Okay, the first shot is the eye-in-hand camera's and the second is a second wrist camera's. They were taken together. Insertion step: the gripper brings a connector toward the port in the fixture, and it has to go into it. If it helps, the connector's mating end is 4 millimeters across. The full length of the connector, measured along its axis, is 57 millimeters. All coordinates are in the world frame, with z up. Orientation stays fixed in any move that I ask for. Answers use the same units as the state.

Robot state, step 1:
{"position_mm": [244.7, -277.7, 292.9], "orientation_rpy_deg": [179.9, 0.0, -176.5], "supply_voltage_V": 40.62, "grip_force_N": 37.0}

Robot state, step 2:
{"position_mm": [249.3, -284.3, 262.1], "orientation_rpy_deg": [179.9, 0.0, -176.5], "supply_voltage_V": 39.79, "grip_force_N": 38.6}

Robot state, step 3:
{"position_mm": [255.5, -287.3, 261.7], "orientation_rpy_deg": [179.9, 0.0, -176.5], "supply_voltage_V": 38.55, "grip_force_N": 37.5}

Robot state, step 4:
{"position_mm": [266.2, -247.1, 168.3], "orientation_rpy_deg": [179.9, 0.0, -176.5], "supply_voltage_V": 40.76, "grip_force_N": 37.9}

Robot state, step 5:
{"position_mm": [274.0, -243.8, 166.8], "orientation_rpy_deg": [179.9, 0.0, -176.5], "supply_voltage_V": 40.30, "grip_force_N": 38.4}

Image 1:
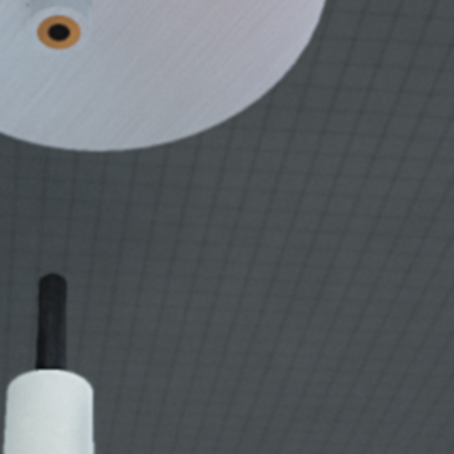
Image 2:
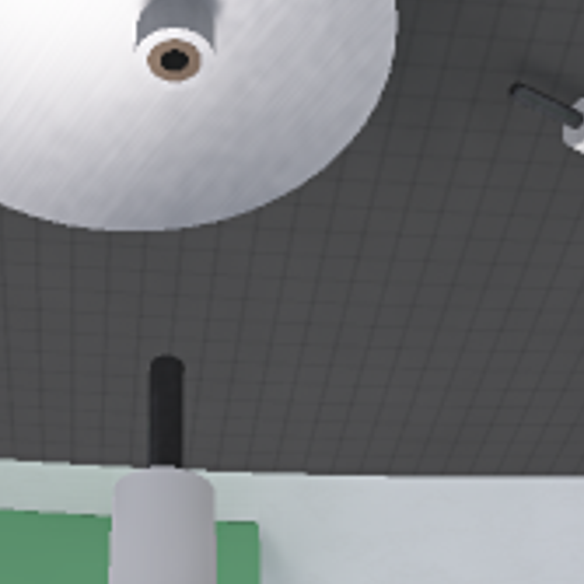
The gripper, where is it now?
[274.0, -243.8, 166.8]
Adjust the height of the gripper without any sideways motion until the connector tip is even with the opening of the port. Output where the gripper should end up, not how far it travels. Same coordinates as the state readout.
[274.0, -243.8, 111.4]
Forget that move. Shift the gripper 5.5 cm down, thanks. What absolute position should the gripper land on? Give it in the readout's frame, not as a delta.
[274.0, -243.8, 111.8]
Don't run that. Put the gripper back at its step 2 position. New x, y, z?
[249.3, -284.3, 262.1]
